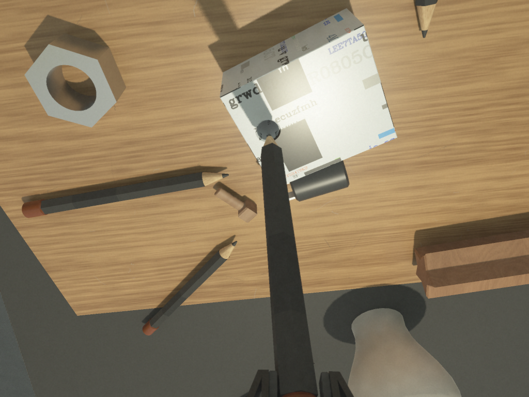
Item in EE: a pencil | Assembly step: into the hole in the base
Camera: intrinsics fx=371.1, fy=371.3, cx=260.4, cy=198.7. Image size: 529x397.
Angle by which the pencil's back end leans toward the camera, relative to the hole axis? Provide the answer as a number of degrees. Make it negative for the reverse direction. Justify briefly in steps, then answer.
If it were straight, the pencil would be seen about 28° from end-on
It's seen about 31° from end-on
Its back end leans 31 - 28 = 3° away from the camera, so its leading end points toward the camera
=> -3

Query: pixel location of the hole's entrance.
(268, 130)

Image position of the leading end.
(269, 134)

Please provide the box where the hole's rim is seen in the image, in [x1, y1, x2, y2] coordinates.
[256, 120, 279, 140]

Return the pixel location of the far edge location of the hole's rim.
(269, 140)

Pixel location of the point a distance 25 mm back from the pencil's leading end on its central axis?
(272, 162)

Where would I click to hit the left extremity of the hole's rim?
(256, 132)

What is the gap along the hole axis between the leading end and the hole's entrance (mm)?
1.9 mm

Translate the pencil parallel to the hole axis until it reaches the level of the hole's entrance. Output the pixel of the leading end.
(268, 132)

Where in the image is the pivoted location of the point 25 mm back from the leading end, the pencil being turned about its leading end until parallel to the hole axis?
(271, 160)
